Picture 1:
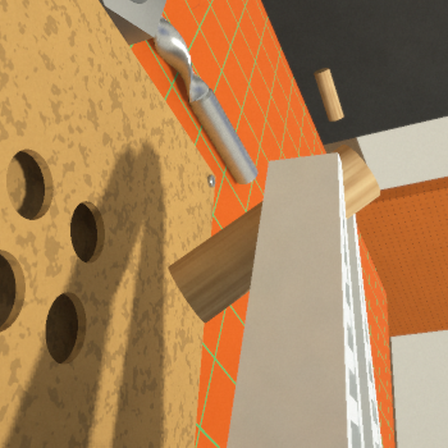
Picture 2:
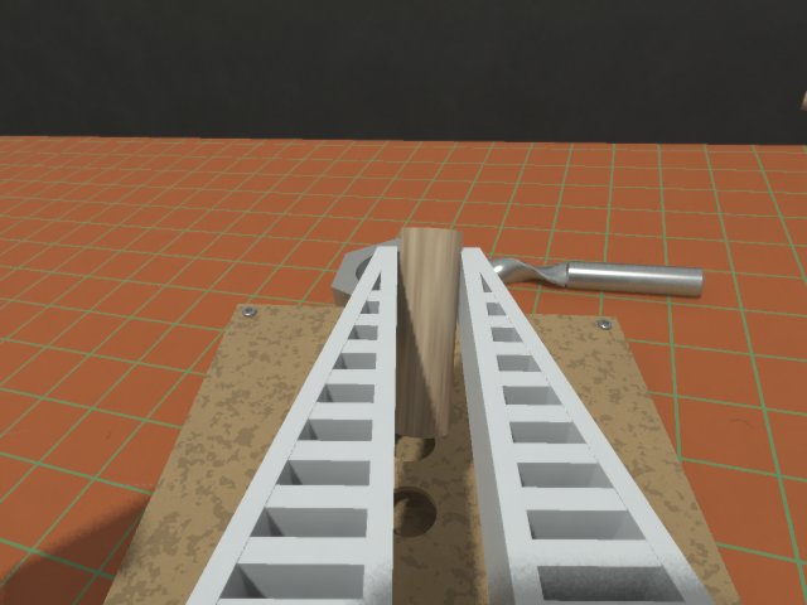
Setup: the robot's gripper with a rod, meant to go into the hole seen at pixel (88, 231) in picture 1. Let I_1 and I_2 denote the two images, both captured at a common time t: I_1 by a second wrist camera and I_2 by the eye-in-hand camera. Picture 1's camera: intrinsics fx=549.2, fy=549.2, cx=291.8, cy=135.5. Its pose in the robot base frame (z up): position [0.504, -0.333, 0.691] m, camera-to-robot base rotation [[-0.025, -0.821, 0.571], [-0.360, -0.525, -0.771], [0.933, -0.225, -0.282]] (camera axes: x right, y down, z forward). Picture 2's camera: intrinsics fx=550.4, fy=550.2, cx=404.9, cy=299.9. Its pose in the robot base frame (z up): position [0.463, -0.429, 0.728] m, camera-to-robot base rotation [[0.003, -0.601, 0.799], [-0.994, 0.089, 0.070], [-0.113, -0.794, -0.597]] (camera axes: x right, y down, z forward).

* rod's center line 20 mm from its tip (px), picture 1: (274, 232)
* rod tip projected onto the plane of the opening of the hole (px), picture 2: (415, 493)
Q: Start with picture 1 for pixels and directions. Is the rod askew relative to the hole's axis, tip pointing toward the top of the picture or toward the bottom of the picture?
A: down
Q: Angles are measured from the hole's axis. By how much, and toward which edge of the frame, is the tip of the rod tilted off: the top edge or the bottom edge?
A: 29° toward the bottom edge
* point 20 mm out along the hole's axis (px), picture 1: (177, 220)
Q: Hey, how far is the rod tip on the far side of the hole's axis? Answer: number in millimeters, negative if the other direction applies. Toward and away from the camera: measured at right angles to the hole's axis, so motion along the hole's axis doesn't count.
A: -5.2
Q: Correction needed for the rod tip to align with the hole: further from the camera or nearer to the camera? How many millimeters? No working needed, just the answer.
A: 5.2 mm further
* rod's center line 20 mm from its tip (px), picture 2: (425, 333)
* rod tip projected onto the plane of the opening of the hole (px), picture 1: (76, 306)
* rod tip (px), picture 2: (419, 428)
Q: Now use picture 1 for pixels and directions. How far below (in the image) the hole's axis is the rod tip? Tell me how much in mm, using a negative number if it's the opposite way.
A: 14.4
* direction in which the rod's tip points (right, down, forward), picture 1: [-0.81, 0.55, -0.20]
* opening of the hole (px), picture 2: (410, 440)
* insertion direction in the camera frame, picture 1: [-0.97, 0.15, 0.18]
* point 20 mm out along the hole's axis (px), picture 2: (412, 385)
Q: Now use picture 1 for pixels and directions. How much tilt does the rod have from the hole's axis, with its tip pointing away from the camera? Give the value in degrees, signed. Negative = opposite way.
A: -17
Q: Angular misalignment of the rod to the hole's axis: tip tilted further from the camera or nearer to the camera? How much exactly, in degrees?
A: 17° nearer
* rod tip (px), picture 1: (187, 294)
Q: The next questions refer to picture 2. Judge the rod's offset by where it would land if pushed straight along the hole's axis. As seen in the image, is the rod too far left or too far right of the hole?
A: Too far right
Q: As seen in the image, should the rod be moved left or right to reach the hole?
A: Left
